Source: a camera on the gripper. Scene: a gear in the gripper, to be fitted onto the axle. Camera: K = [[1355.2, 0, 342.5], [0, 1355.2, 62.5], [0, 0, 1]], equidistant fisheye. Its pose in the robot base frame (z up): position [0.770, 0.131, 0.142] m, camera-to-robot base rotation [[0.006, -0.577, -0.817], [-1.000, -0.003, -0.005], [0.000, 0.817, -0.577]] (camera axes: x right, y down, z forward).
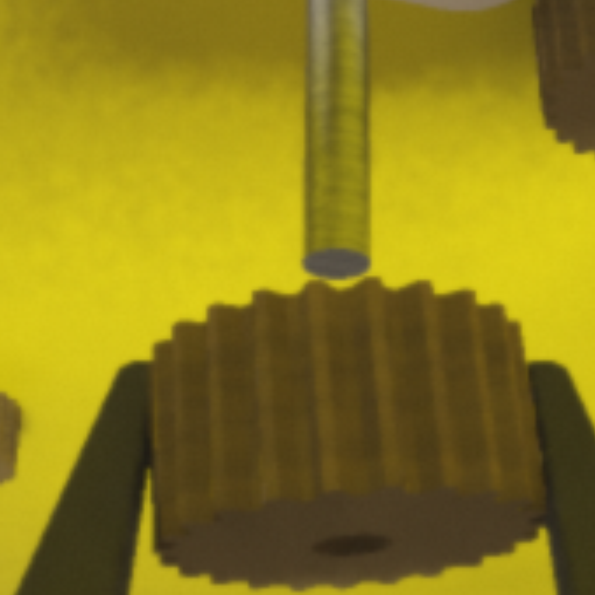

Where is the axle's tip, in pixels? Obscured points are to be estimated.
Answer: [336, 264]
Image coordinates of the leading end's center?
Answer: [336, 359]
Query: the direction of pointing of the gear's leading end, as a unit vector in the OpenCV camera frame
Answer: [-0.08, -0.82, 0.57]
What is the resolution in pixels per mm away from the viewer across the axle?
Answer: 3.9
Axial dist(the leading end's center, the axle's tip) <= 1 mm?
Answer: No
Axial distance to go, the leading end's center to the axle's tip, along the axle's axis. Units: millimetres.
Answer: 14 mm
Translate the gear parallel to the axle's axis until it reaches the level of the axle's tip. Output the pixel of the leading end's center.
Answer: [336, 248]
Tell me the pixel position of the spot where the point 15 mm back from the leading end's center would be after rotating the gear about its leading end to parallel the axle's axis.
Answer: [336, 491]
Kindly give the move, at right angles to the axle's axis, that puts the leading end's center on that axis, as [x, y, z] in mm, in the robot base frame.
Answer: [-3.9, 0.0, 0.0]
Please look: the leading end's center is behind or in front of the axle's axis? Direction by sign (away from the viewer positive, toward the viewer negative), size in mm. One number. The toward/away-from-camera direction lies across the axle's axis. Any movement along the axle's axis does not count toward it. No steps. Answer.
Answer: -4
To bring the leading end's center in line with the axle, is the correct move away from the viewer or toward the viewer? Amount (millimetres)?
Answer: 4 mm away
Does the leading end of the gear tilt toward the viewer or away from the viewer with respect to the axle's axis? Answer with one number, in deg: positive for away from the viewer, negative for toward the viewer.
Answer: 0
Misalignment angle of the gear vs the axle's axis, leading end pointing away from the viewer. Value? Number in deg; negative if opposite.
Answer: 0
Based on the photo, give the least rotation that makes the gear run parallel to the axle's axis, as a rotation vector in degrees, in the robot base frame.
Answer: [-5, 0, 0]
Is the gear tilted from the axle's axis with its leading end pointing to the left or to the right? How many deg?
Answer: 5° left
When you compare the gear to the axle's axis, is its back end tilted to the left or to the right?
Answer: Right
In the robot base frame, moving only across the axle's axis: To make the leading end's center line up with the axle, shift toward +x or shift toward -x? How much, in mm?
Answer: 4 mm -x
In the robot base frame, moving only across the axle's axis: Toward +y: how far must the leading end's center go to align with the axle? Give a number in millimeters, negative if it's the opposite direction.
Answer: 0
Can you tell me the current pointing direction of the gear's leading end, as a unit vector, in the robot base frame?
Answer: [0.00, 0.08, -1.00]
